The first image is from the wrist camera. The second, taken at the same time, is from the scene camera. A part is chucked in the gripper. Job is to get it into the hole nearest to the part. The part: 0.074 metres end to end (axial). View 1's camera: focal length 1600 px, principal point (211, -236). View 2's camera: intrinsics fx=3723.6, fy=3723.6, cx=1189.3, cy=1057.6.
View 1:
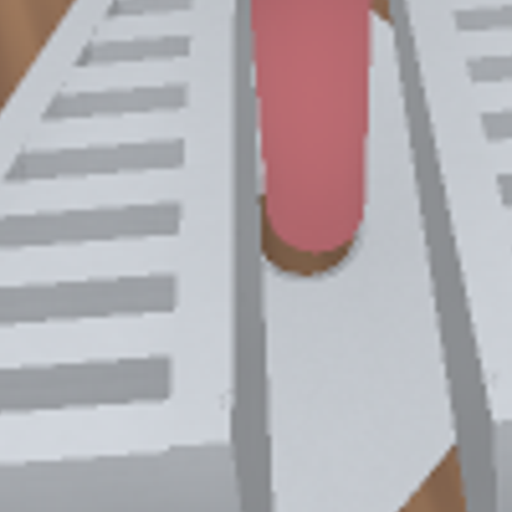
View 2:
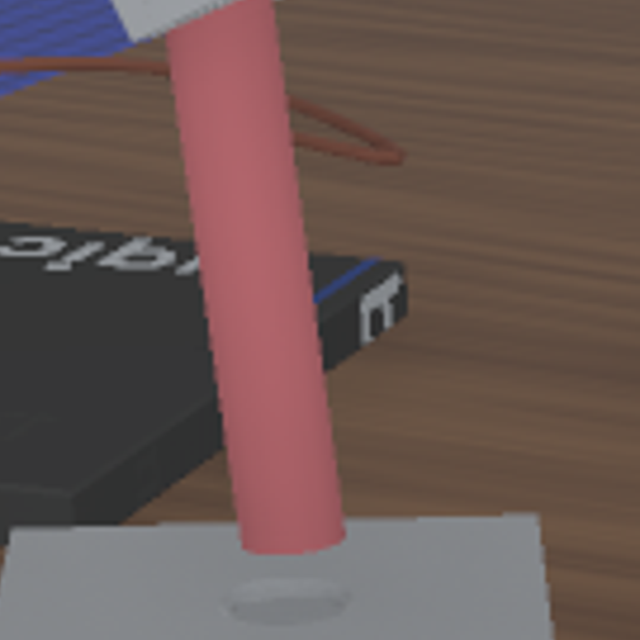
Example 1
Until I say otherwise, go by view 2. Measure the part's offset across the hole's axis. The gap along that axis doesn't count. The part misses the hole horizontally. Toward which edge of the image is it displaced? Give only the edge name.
right

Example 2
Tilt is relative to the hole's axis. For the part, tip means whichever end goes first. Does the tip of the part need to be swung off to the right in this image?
No.

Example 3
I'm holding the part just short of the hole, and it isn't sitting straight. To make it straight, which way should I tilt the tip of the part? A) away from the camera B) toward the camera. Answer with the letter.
A
